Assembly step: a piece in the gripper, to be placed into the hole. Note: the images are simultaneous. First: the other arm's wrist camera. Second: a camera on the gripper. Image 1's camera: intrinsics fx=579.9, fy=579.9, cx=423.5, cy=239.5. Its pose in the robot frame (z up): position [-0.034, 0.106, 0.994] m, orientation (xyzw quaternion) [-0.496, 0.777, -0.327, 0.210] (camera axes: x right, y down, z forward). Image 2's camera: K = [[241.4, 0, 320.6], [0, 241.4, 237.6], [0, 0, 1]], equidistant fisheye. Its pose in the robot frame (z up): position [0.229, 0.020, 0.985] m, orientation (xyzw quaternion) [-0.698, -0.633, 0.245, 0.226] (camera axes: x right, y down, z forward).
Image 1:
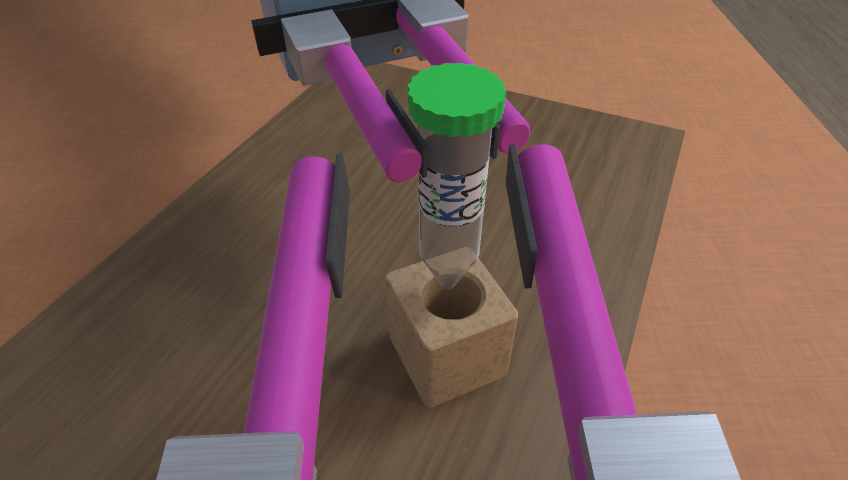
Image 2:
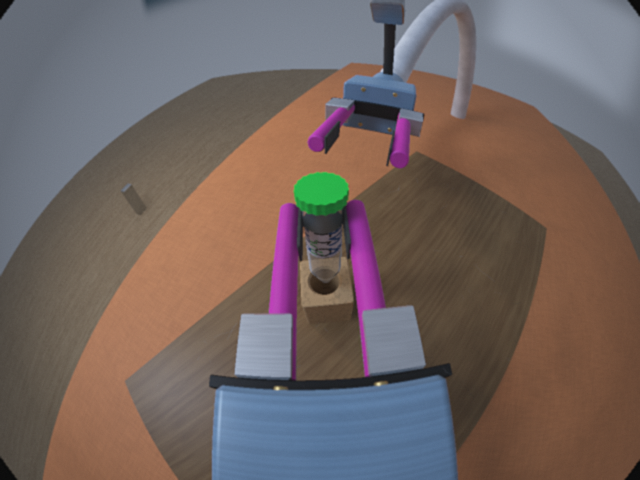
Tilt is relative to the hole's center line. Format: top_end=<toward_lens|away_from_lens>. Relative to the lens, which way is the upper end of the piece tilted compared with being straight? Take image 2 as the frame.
top_end=away_from_lens

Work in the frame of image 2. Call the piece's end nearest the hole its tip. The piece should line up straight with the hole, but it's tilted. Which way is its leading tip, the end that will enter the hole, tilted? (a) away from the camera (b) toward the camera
b

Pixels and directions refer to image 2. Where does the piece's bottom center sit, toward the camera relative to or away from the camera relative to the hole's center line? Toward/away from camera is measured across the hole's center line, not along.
Toward

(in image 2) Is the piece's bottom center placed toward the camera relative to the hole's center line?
Yes

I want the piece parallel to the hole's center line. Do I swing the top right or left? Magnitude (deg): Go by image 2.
1° left

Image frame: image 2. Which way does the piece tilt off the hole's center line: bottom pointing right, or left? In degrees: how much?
1° left
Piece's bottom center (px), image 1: (447, 283)
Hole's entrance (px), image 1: (451, 293)
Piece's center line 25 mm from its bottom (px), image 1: (449, 247)
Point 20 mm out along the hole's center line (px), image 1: (453, 263)
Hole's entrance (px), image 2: (324, 280)
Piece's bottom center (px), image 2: (325, 280)
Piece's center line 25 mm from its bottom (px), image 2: (325, 264)
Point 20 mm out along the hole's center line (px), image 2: (323, 269)
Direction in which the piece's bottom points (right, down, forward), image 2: [0.04, 0.66, 0.75]
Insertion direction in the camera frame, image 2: [0.06, 0.63, 0.78]
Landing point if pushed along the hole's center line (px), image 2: (326, 282)
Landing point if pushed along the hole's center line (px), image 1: (447, 290)

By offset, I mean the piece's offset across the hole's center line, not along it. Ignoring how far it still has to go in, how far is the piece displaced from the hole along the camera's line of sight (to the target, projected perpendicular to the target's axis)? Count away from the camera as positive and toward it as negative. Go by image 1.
+1.5 mm

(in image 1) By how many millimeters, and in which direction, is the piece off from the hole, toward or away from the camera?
1.5 mm away from the camera
